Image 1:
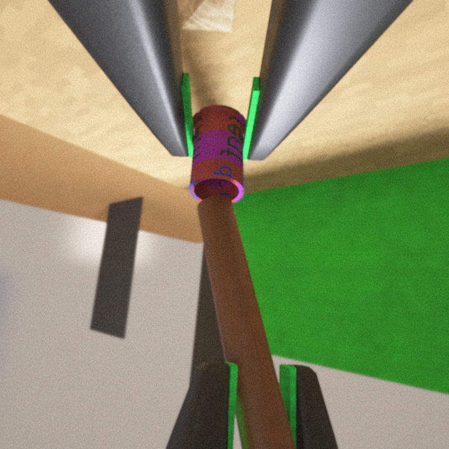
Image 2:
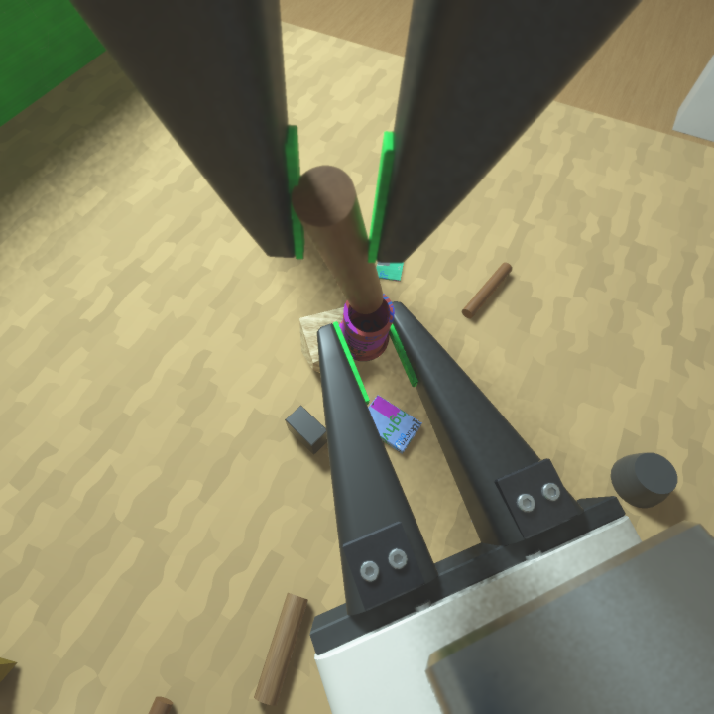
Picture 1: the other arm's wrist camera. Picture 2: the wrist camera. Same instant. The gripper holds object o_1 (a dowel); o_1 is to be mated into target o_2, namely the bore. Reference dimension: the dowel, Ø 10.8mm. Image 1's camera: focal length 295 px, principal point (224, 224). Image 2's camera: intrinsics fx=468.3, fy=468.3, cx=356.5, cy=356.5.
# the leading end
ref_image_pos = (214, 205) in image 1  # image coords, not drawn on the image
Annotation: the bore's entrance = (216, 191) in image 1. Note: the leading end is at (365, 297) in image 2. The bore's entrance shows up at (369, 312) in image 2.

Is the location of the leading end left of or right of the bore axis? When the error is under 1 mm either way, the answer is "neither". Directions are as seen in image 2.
Left
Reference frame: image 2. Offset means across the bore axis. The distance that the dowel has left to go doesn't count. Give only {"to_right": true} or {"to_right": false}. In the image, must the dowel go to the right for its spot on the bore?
{"to_right": true}
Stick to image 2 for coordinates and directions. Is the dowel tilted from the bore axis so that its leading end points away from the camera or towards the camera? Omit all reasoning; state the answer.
Away
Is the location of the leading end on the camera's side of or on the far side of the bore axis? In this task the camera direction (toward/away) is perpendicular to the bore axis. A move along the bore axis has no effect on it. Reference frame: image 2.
Far side
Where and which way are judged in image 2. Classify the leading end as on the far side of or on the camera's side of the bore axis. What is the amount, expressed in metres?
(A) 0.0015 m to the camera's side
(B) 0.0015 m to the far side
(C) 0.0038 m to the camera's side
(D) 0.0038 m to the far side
D
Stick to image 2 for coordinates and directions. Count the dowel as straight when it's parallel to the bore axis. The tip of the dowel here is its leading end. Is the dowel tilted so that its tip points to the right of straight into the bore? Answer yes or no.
yes
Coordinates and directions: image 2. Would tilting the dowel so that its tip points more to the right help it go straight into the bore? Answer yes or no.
no
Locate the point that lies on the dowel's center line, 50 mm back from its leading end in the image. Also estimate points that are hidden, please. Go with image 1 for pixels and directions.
(256, 393)
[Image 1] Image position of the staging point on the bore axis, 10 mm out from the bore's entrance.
(215, 222)
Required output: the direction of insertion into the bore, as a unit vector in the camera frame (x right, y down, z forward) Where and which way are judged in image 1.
[0.02, -0.90, 0.44]
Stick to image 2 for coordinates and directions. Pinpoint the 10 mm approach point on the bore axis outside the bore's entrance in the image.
(372, 300)
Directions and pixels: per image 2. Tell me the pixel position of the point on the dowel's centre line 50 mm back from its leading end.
(339, 235)
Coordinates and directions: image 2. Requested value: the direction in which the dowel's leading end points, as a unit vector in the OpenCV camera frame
[0.12, 0.12, 0.98]
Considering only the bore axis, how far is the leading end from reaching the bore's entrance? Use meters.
0.0024 m
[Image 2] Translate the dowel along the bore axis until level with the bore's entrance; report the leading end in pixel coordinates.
(365, 299)
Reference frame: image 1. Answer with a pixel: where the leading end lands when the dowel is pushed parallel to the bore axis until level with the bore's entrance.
(214, 199)
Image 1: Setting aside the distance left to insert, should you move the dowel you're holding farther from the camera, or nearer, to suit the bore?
Nearer
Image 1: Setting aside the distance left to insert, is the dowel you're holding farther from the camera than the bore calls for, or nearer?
Farther
